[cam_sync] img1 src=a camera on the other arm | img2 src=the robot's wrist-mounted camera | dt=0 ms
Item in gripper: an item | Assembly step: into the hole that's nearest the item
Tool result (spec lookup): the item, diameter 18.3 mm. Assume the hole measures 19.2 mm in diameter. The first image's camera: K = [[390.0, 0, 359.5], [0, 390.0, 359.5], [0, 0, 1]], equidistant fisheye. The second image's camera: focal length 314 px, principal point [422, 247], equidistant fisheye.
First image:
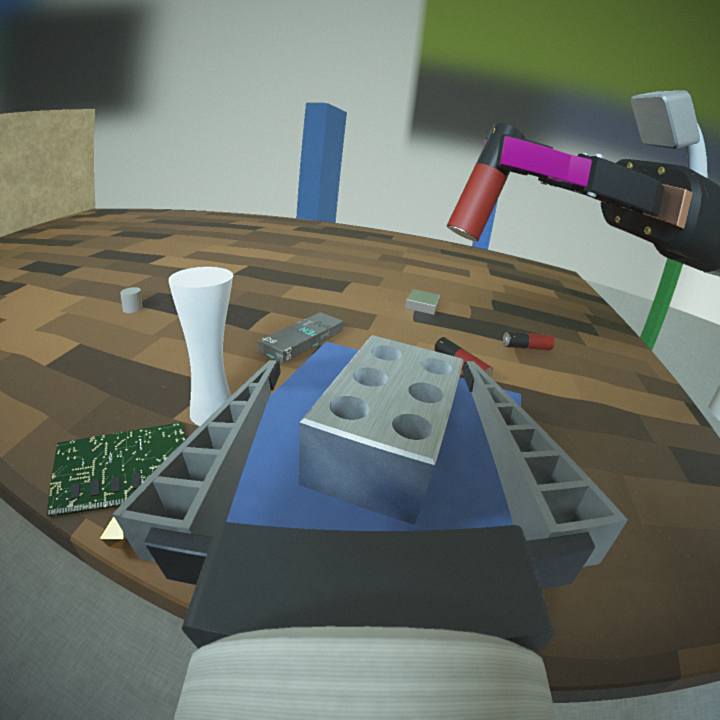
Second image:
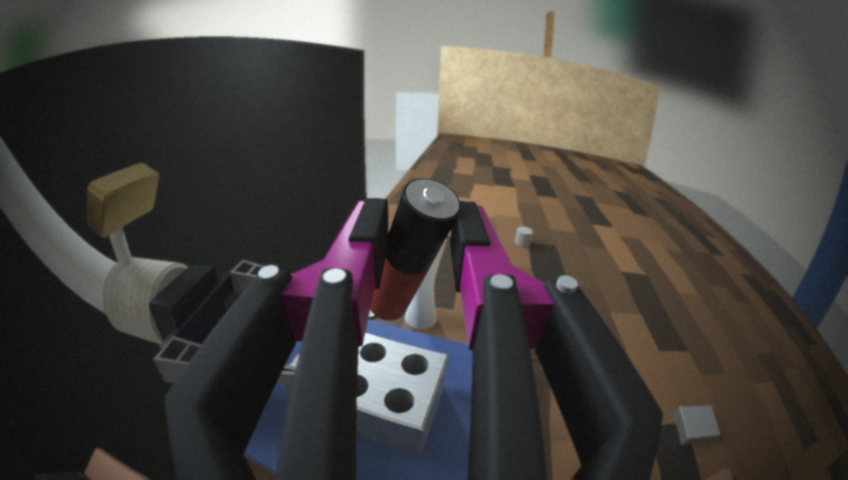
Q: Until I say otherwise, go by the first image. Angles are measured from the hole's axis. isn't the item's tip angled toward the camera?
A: yes
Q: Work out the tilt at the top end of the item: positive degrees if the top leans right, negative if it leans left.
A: +14°
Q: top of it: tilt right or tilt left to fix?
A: left
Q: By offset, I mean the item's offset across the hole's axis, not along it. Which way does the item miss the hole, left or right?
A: left
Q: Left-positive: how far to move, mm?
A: -1.0 mm
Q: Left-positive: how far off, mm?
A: 1.0 mm
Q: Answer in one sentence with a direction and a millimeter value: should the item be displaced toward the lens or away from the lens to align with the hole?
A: It should be displaced 4.5 mm away from the lens.
